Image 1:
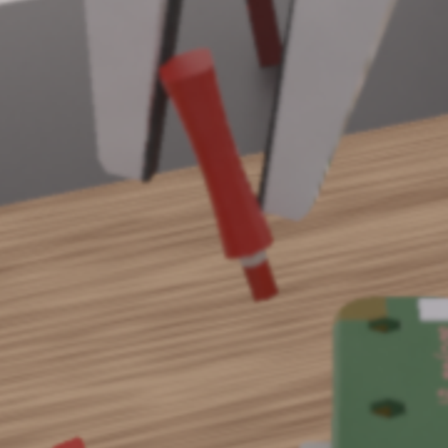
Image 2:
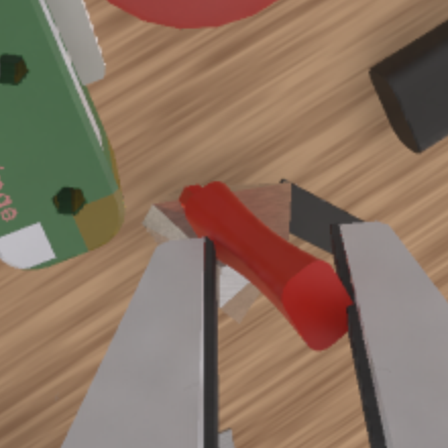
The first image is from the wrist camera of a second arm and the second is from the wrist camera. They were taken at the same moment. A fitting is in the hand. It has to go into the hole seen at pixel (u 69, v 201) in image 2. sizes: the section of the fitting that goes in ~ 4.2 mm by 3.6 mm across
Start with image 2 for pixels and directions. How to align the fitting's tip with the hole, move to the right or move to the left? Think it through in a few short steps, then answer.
Leading end at (191,197), hole at (69,201)
Gap along the axis ≈ 1.6 mm
Pushed straight in, it lands at (189,191)
Its miss has a component of 119.8 px to the right
Scale that way ≈ 7.26 px/mm
Offset = 119.8 / 7.26 = 16.5 mm
Final answer: left
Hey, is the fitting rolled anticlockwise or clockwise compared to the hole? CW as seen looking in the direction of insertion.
anticlockwise
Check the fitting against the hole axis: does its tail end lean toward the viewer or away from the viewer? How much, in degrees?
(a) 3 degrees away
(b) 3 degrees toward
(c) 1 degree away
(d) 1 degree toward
b
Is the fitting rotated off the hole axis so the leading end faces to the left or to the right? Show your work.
Leading end at (191,197)
30 mm back along its center line: (300,290)
If it were straight, that would be at (232,324)
The difference has a component of 74.3 px to the right
At about 8.9 px/mm, that's 74.3 / 8.9 = 8.3 mm
Its tail end leans asin(8.3 / 30) = 16° that way, so its leading end points to the left
Final answer: left
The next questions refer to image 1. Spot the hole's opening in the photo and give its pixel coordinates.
(384,324)
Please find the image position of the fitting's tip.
(266,294)
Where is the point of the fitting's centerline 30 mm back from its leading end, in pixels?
(196,94)
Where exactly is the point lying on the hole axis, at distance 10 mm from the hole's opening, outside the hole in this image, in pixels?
(385,255)
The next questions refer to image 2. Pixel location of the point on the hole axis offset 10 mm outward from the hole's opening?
(72,238)
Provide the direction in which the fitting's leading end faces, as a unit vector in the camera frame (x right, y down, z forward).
[-0.42, -0.21, 0.88]
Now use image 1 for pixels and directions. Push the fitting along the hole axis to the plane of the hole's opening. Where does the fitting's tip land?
(266,305)
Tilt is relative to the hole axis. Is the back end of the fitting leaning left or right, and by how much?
Left, 16°
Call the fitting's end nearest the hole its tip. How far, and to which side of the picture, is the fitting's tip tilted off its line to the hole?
16° to the right
